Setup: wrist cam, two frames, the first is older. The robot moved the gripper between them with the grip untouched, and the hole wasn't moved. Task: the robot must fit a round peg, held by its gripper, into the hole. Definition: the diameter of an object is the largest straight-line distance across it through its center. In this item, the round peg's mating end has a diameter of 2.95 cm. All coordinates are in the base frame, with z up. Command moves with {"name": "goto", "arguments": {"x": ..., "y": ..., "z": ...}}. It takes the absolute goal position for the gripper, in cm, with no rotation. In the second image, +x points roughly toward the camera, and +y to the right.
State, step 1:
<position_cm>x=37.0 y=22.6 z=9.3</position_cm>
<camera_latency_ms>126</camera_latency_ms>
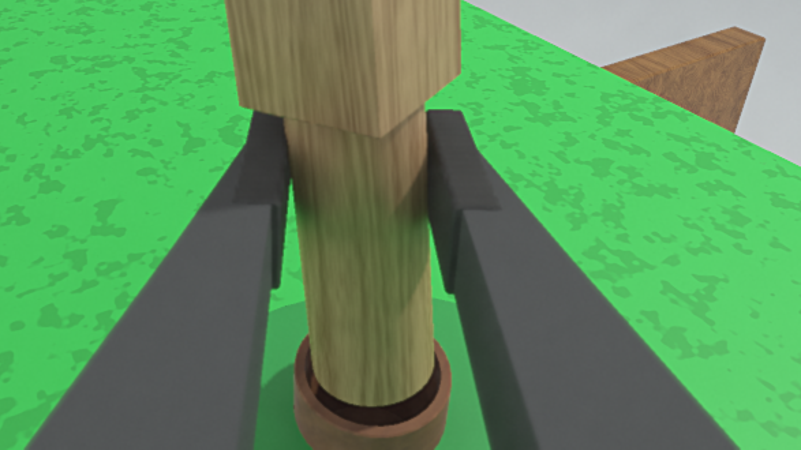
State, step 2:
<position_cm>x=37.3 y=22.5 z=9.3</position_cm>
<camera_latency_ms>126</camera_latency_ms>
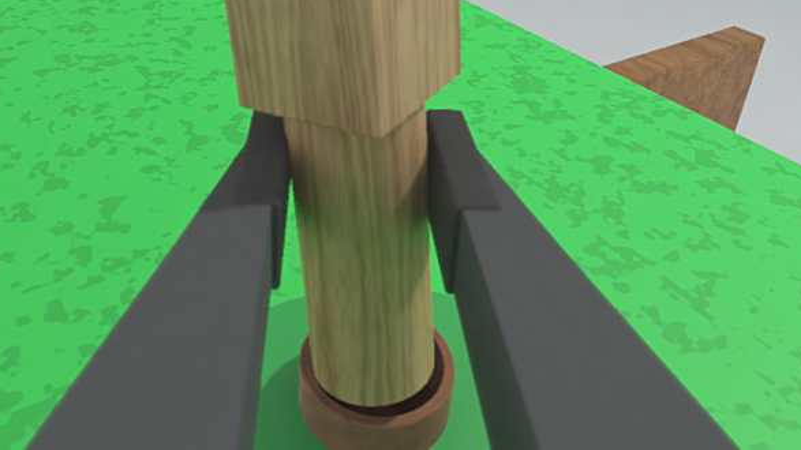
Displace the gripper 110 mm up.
{"name": "goto", "arguments": {"x": 37.3, "y": 22.5, "z": 20.3}}

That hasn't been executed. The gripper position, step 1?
x=37.0 y=22.6 z=9.3

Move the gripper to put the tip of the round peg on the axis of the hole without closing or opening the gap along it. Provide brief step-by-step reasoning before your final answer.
Now at x=37.3 y=22.5 z=9.3
Move by x=-0.4 y=0.1 z=0.0
x: 37.3 - 0.4 = 36.9
y: 22.5 + 0.1 = 22.6
z: 9.3 + 0.0 = 9.3
Answer: {"name": "goto", "arguments": {"x": 36.9, "y": 22.6, "z": 9.3}}
